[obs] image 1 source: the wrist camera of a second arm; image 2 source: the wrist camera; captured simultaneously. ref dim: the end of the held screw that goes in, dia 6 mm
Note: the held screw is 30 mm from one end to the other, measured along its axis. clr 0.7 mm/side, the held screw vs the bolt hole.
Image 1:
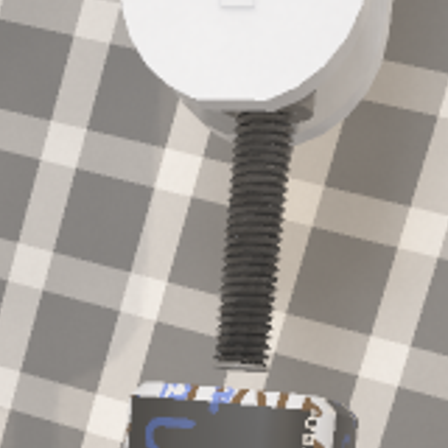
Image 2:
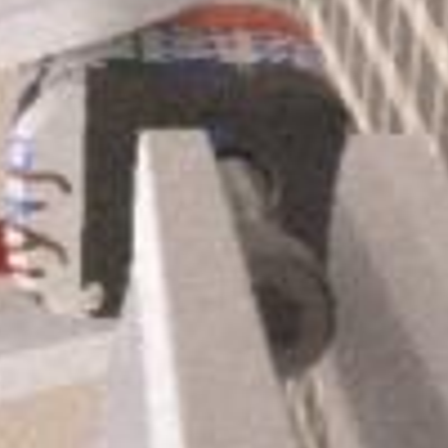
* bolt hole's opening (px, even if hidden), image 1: (244, 395)
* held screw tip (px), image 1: (240, 369)
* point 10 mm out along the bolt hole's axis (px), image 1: (254, 294)
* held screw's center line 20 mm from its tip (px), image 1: (260, 165)
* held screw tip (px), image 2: (230, 193)
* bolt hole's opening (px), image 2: (229, 193)
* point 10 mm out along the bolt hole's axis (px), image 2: (238, 229)
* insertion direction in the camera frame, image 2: [-0.05, -0.33, 0.94]
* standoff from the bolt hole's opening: 2 mm
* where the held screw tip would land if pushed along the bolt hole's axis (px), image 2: (227, 185)
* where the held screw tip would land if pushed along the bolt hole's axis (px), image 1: (237, 394)
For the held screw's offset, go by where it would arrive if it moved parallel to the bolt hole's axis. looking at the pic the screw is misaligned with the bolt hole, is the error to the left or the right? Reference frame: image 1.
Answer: to the left
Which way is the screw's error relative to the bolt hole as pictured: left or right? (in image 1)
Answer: Left
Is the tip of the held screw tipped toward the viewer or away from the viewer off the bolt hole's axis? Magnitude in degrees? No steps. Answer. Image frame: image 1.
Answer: 0°
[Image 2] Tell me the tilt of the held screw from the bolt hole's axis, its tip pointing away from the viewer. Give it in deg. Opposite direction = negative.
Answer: 0
